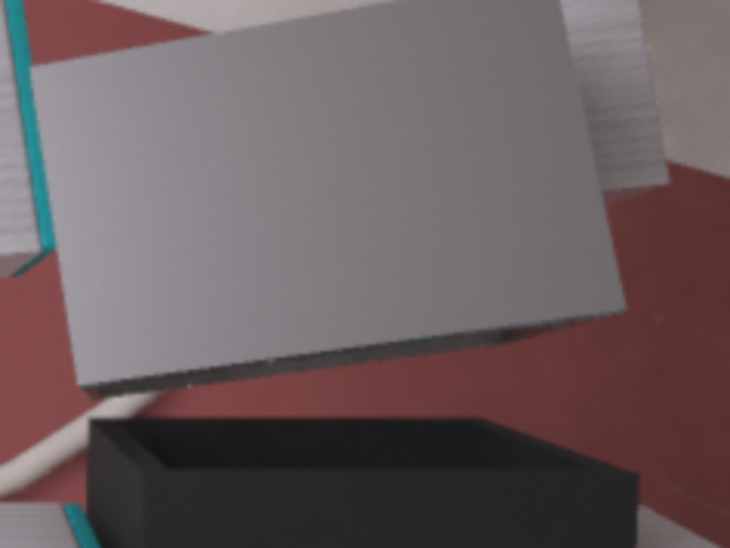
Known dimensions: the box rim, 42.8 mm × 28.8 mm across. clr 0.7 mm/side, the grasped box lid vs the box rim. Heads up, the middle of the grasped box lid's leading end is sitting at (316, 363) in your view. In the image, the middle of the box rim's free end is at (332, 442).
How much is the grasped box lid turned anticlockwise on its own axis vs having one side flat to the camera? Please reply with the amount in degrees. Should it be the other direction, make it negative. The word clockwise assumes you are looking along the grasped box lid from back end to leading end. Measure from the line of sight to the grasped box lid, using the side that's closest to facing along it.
8

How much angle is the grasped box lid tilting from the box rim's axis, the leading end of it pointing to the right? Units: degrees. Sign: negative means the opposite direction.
11

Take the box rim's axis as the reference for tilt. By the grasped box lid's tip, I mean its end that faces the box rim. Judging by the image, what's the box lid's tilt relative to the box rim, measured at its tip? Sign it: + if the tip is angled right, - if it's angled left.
11°

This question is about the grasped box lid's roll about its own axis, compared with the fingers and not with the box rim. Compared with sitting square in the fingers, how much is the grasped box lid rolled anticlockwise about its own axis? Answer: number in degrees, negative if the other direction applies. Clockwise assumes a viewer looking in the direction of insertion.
-18

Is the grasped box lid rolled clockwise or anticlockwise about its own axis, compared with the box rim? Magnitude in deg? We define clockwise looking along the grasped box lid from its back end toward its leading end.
clockwise, 10 degrees

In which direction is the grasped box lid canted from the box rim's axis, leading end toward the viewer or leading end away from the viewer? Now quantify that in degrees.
toward, 9 degrees

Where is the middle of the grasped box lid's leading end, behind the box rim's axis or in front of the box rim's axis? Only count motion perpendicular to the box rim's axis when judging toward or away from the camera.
behind

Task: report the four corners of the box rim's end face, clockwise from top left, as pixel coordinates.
(87, 417), (481, 417), (640, 474), (143, 474)

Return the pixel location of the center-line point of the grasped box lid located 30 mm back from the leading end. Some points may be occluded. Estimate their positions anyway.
(265, 81)

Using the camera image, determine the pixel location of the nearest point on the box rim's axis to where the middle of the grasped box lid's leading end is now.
(334, 371)

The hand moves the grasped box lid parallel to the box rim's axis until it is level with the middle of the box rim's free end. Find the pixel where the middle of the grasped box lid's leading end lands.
(314, 431)

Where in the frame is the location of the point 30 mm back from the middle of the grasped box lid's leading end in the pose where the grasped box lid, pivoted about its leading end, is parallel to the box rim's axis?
(323, 66)
